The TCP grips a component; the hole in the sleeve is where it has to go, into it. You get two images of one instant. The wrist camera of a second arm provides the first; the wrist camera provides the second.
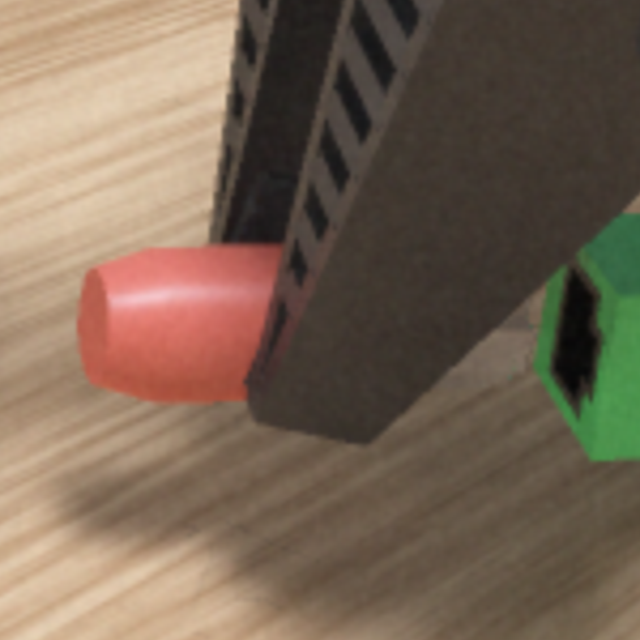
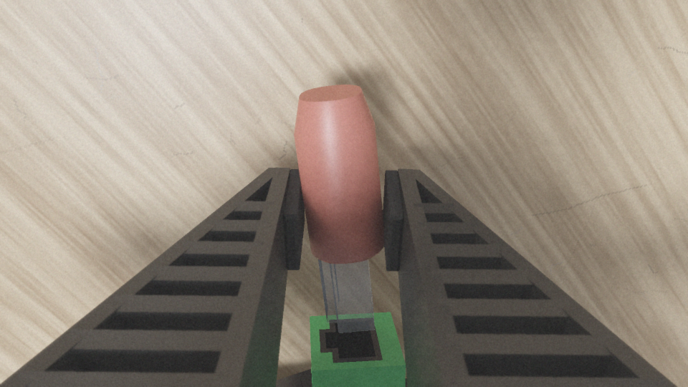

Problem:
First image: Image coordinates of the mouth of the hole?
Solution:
[574, 334]
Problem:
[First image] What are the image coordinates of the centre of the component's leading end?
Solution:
[509, 318]
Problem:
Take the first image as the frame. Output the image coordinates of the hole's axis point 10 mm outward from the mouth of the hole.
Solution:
[477, 334]
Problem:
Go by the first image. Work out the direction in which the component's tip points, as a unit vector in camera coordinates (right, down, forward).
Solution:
[0.97, 0.02, 0.25]
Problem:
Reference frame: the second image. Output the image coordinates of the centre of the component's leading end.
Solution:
[356, 313]
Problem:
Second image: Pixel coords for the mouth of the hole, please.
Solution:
[354, 339]
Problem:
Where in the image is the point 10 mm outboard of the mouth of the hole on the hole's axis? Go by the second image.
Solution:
[354, 294]
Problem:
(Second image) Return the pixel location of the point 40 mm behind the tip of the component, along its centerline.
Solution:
[332, 110]
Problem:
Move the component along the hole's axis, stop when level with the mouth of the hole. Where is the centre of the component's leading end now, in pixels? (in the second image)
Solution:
[356, 343]
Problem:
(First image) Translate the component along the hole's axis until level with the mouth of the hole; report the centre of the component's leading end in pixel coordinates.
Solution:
[576, 318]
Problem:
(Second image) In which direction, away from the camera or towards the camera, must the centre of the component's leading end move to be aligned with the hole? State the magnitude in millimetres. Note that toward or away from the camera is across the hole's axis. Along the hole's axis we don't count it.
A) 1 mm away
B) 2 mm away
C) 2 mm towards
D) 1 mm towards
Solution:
B
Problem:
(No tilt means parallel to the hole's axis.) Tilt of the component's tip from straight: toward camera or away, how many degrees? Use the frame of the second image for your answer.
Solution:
Away, 3°
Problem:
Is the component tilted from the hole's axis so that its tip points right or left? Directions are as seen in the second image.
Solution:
right
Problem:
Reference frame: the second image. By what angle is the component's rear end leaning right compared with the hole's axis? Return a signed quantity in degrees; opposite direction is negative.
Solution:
-5
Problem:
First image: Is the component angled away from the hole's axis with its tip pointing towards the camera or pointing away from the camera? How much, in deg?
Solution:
away, 6°
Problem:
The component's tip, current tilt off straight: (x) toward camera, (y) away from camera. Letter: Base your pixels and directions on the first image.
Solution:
y
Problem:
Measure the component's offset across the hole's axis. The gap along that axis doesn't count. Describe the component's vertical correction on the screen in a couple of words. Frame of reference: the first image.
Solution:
Move it down
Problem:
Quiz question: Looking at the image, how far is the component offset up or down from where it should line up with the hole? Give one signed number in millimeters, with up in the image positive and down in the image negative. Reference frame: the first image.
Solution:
+2 mm
